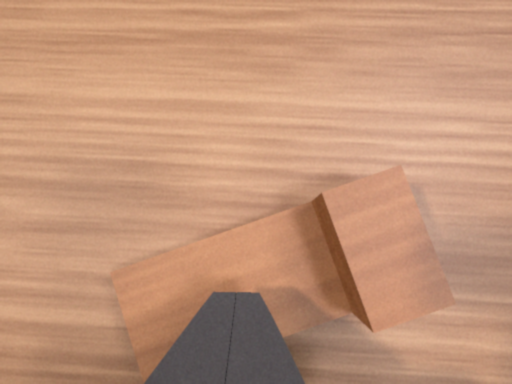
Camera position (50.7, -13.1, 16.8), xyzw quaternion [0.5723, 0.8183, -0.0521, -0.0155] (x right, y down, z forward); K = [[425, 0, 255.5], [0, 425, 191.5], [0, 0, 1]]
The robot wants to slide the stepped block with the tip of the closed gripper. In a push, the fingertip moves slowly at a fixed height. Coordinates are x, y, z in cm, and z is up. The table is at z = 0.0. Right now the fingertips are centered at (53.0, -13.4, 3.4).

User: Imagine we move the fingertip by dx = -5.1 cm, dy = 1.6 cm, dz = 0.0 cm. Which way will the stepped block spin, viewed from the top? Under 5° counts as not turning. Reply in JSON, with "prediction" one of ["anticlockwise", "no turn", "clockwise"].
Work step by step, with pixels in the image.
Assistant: The push goes from (237, 302) to (341, 167).
In the image, it goes mostly up.
The center of mass is at (304, 266). Projected to the push's height, it's at (309, 271).
The push's line passes left of the center of mass.
Pushing up, left of the center of mass, turns it clockwise.
Answer: {"prediction": "clockwise"}

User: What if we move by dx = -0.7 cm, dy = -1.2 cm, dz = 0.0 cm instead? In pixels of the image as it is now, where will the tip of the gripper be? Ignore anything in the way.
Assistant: (209, 267)

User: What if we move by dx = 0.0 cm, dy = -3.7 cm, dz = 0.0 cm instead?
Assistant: (125, 259)

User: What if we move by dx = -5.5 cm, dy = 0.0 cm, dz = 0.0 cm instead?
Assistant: (297, 137)

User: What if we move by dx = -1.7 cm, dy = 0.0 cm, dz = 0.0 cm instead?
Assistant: (256, 249)

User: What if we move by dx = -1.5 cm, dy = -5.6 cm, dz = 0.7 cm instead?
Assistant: (81, 193)

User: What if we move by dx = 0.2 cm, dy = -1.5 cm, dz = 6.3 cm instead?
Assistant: (116, 339)

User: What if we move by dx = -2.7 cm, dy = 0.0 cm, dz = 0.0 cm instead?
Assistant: (267, 219)
